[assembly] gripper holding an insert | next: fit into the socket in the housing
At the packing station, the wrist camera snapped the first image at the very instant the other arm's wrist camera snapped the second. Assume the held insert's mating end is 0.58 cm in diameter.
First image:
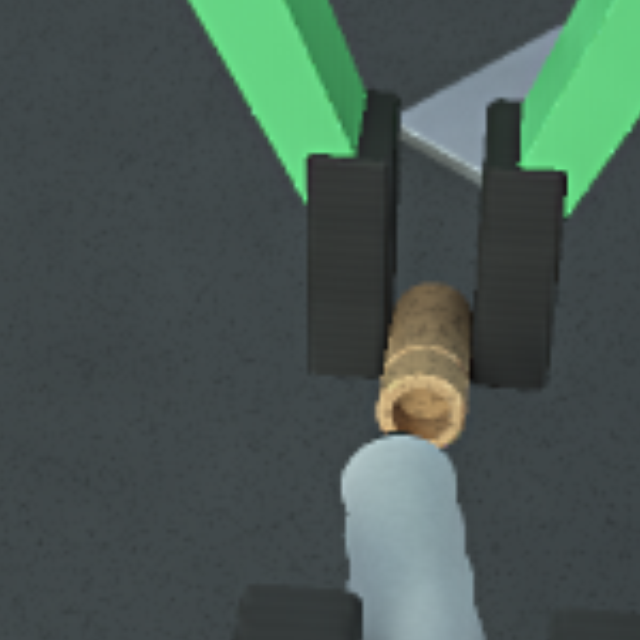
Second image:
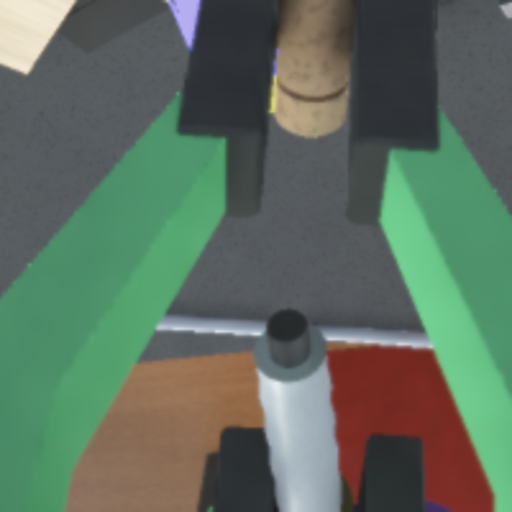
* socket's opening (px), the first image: [421, 415]
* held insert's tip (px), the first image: [395, 456]
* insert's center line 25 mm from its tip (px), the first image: [414, 615]
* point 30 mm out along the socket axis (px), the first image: [401, 573]
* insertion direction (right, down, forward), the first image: [0.05, -0.49, 0.87]
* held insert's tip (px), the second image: [287, 325]
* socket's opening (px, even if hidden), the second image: [310, 114]
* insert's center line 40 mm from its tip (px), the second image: [310, 502]
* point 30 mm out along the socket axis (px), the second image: [299, 270]
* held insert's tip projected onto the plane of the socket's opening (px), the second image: [296, 174]
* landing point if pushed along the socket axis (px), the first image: [415, 319]

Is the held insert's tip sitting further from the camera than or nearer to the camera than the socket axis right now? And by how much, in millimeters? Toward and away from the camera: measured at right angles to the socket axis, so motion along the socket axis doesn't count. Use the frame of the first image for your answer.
nearer, 11.3 mm

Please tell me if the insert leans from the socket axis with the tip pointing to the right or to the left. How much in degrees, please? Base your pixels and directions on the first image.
left, 7.6°

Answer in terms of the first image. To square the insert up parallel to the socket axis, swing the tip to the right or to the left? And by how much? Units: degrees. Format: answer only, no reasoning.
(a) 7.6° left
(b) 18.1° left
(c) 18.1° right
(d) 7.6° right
d

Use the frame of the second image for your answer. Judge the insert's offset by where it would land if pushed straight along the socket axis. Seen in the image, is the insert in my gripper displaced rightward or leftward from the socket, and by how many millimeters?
Leftward, 1.2 mm
